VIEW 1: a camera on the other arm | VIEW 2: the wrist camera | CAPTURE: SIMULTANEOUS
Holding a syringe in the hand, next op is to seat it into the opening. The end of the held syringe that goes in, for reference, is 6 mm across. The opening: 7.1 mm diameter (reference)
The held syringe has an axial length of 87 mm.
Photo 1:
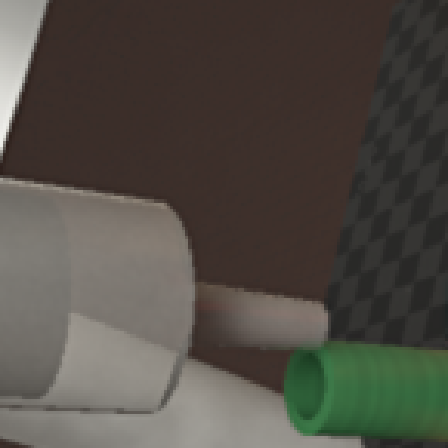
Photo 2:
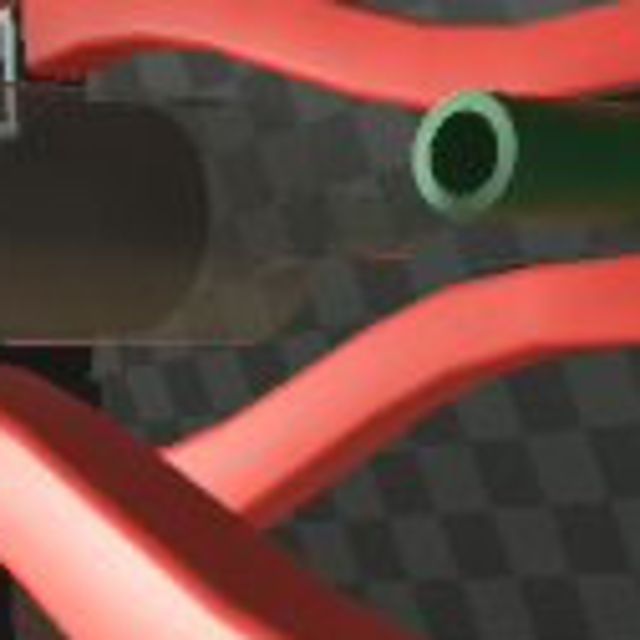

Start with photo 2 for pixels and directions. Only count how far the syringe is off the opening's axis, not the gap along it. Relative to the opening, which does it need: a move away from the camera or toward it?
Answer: toward
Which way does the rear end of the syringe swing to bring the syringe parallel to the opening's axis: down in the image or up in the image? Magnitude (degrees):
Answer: down, 0.1 deg
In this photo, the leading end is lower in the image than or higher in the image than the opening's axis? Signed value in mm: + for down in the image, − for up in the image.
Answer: +6.6
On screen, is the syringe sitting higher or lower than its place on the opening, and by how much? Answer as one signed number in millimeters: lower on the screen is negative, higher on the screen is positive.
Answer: -6.6 mm
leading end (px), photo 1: (315, 325)
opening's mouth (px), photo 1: (308, 387)
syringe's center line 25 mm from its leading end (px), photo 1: (73, 302)
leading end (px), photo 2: (401, 230)
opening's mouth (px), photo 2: (462, 153)
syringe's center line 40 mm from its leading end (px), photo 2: (4, 213)
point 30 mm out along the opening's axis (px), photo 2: (170, 134)
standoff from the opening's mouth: 2.0 mm
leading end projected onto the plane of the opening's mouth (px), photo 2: (419, 230)
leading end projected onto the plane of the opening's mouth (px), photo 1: (332, 327)
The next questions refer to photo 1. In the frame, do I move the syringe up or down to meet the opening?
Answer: down
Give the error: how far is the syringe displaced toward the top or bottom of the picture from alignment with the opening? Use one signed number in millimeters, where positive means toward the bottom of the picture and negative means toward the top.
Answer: -6.4 mm
